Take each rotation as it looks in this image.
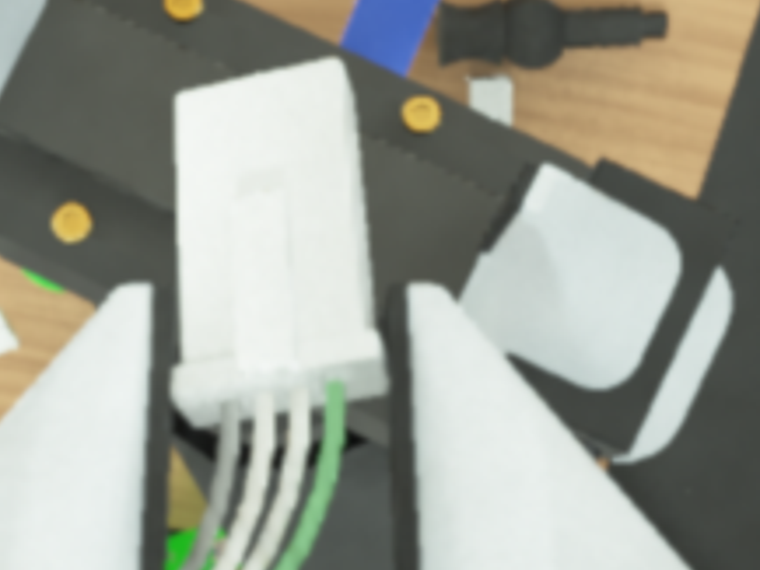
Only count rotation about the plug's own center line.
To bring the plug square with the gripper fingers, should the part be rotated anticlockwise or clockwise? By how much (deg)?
clockwise, 16 degrees
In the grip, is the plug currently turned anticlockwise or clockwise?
anticlockwise
